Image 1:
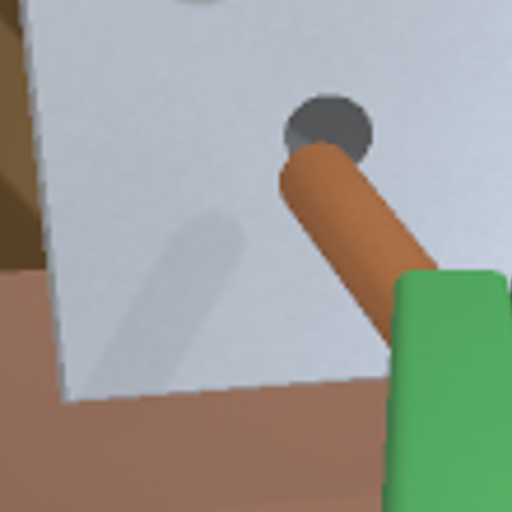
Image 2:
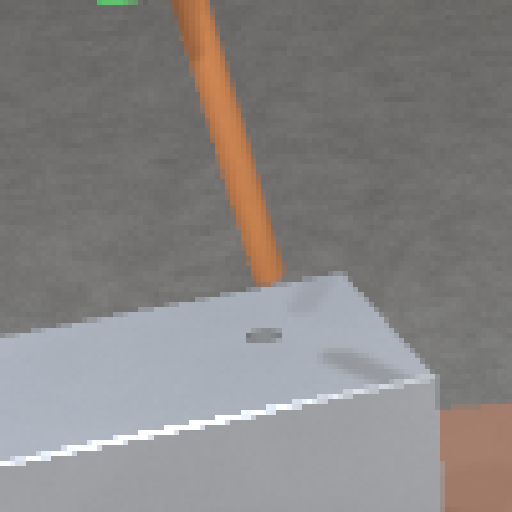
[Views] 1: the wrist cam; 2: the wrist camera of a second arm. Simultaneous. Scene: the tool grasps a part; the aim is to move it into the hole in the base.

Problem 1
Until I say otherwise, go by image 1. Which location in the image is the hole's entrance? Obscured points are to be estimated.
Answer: (328, 135)
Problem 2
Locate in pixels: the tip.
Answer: (316, 178)
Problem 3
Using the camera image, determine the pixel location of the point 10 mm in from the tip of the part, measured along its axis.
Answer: (363, 241)
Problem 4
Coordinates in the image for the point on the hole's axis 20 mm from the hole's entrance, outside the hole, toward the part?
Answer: (355, 297)
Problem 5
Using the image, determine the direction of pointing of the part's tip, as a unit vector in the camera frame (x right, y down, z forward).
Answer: [-0.23, -0.33, 0.92]
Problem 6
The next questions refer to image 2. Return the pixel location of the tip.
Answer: (270, 276)
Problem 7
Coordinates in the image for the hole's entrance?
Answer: (263, 336)
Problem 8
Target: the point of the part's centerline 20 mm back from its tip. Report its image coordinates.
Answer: (232, 146)
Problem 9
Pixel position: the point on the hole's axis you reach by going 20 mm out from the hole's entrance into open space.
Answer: (249, 198)
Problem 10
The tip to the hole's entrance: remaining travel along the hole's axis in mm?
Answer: 9.2 mm
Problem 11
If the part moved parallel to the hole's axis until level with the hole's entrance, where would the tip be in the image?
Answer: (276, 339)
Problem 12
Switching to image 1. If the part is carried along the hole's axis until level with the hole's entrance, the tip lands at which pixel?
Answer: (305, 108)
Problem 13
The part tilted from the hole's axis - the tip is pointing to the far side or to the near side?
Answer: Far side
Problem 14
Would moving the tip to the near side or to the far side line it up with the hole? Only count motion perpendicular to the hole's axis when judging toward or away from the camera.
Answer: Far side
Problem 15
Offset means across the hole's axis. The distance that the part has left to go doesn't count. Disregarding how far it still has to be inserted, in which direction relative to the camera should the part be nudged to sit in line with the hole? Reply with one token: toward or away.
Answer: away
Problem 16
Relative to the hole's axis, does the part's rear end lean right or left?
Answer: Right
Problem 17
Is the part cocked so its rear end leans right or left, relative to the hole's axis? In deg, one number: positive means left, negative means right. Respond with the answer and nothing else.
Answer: -12
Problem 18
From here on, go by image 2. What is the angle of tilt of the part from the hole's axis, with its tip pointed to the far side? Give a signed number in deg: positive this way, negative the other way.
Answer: 9
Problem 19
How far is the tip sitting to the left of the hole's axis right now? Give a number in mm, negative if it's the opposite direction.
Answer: -1.7
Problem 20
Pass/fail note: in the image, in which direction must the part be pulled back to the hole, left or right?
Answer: Left
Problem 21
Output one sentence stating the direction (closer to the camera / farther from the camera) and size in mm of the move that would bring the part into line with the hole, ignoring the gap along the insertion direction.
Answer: Move it 1.5 mm farther from the camera.
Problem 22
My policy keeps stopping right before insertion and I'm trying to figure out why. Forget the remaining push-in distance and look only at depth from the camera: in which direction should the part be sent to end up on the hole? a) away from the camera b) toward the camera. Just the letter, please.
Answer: a
